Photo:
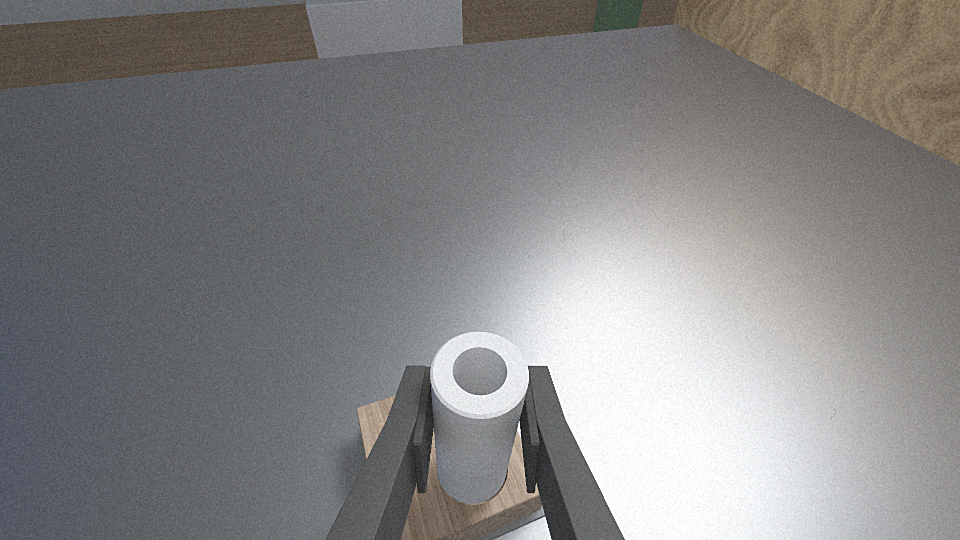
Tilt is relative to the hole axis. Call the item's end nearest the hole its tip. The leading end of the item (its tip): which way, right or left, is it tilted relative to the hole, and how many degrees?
Left, 2.6°

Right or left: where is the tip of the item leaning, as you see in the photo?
left

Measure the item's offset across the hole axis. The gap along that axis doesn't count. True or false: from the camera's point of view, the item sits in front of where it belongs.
True

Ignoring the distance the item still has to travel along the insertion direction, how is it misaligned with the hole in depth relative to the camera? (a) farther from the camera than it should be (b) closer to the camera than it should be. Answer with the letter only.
b

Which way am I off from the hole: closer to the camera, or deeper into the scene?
Closer to the camera.

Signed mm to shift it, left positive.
-1 mm

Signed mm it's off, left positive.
1 mm
